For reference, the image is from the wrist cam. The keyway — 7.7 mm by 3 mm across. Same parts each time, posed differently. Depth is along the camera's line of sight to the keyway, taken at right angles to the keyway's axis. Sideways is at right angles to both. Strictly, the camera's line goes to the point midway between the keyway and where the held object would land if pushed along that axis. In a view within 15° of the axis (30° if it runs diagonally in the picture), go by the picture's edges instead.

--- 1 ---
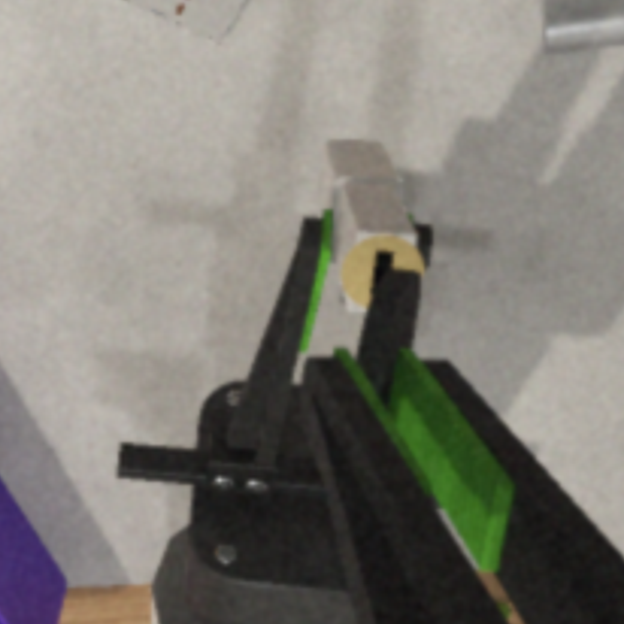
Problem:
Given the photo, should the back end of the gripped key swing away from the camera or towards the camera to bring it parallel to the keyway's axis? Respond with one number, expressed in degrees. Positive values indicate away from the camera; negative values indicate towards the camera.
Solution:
9
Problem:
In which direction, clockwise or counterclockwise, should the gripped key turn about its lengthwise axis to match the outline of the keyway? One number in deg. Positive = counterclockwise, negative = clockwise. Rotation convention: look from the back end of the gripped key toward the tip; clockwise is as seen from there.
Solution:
0
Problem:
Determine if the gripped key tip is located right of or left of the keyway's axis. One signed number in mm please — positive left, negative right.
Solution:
-7.8
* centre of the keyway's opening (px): (382, 273)
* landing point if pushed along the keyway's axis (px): (432, 263)

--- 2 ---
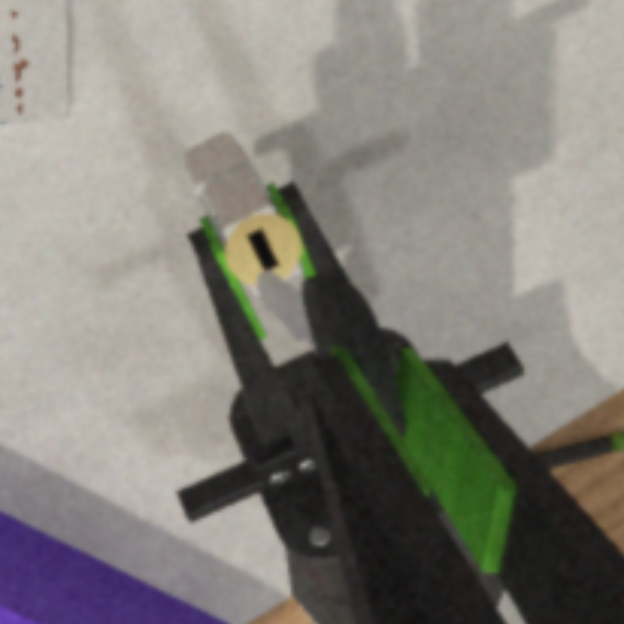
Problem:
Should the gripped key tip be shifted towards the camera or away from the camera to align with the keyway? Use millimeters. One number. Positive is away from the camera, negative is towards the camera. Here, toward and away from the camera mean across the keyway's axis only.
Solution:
-0.1
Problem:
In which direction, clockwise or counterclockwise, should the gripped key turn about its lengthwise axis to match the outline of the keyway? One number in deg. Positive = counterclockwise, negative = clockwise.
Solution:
10
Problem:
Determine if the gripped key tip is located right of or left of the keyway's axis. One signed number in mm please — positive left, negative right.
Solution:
2.7
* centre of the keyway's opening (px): (263, 250)
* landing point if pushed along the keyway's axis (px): (249, 258)
